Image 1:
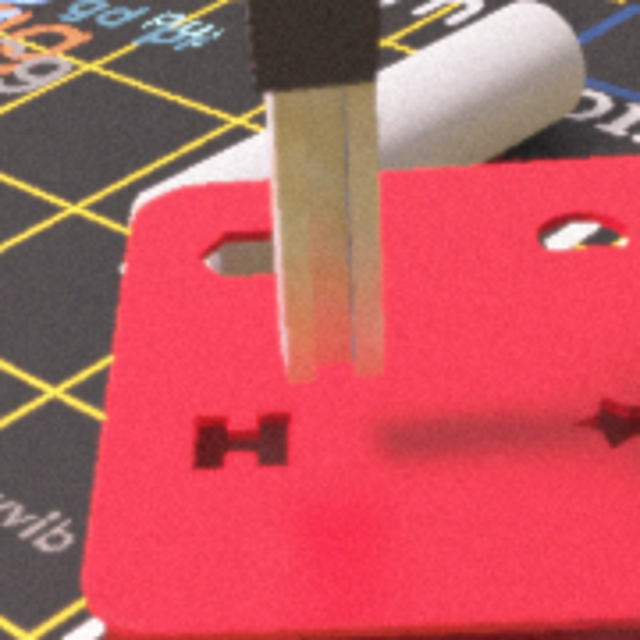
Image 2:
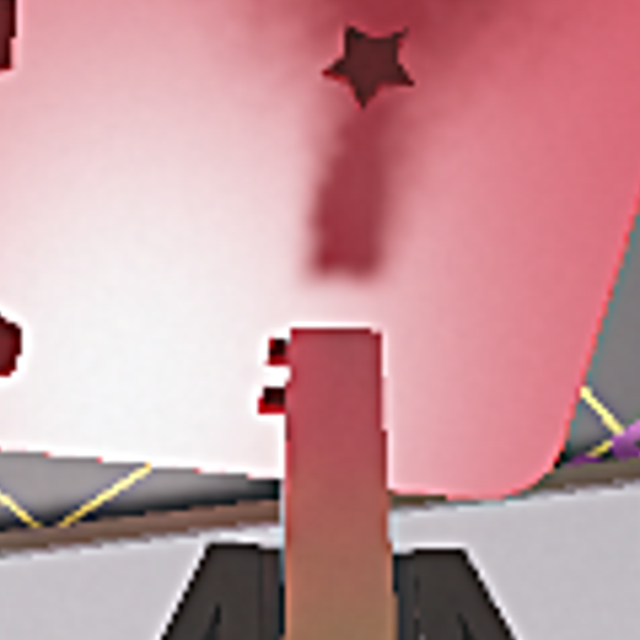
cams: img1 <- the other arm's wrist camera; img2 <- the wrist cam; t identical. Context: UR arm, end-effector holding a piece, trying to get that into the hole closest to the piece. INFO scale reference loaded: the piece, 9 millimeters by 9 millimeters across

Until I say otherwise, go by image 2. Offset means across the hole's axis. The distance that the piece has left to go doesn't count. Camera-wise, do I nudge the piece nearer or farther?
farther
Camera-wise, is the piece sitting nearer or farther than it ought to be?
nearer
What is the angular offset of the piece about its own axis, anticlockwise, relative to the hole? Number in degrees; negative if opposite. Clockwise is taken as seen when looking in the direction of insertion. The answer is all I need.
6
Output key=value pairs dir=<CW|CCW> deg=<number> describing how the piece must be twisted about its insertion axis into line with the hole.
dir=CW deg=6
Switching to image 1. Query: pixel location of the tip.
(331, 353)
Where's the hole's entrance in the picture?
(242, 439)
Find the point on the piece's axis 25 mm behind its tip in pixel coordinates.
(320, 110)
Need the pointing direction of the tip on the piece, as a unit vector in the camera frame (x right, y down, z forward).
[0.09, 0.79, 0.61]
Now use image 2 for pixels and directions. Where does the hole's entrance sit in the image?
(309, 380)
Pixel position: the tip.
(332, 365)
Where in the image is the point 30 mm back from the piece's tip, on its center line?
(334, 562)
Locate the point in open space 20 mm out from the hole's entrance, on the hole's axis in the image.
(312, 498)
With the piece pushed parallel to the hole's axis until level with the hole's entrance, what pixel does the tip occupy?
(330, 310)
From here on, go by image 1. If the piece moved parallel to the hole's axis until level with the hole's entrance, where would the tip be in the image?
(335, 439)
